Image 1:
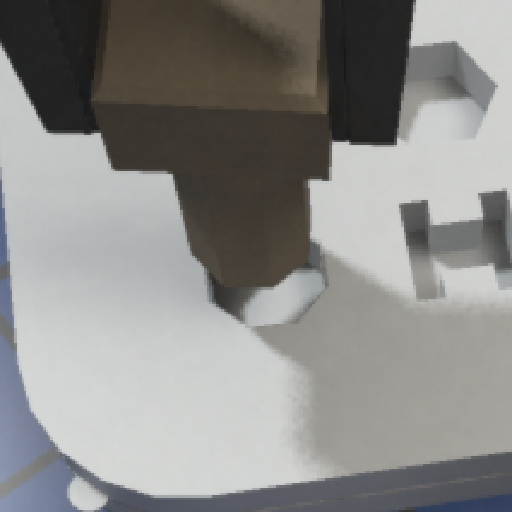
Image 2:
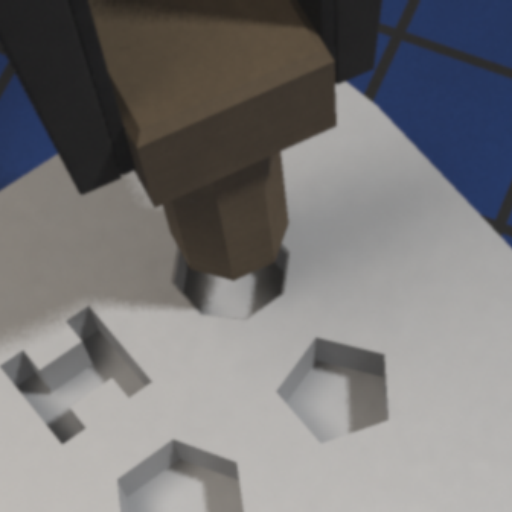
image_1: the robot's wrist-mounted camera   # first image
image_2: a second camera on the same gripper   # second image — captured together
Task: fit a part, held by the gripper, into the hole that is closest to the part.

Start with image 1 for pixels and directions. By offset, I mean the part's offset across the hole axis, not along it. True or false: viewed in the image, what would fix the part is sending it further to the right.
True

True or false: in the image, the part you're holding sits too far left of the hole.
True
